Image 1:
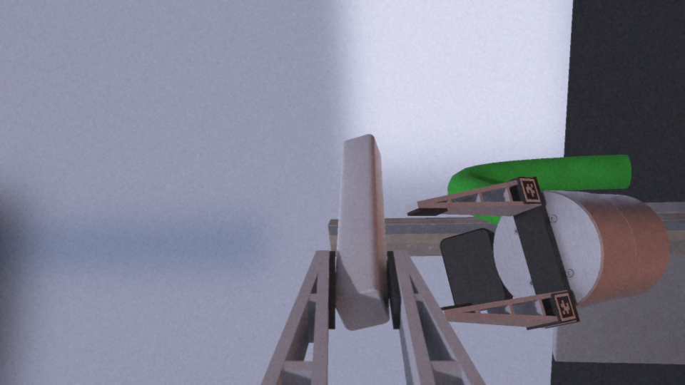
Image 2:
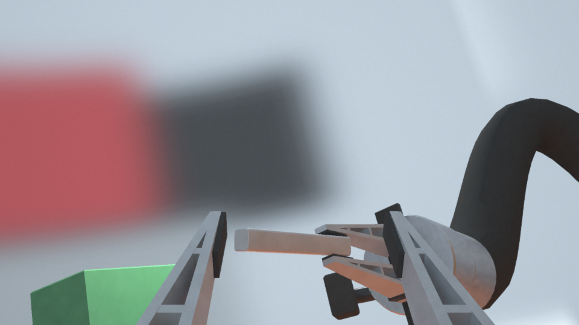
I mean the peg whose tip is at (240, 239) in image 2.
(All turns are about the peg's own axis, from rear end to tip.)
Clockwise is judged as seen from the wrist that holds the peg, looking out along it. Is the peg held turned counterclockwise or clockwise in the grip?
counterclockwise
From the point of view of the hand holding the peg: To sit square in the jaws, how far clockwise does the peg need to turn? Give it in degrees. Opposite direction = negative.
19.4
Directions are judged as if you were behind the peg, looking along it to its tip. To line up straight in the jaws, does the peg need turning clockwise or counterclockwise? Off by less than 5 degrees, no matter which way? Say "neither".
clockwise
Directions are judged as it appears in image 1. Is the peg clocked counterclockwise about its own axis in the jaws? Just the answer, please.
yes
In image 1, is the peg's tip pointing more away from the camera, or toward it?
away
